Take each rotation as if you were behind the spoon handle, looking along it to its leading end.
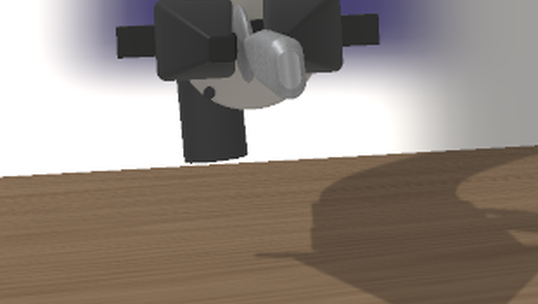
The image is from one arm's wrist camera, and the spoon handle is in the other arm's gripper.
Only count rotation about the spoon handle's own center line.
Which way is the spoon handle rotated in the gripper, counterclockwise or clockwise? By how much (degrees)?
4° clockwise
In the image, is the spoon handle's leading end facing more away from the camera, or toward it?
toward
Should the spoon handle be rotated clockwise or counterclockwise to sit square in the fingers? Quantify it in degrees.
4° counterclockwise
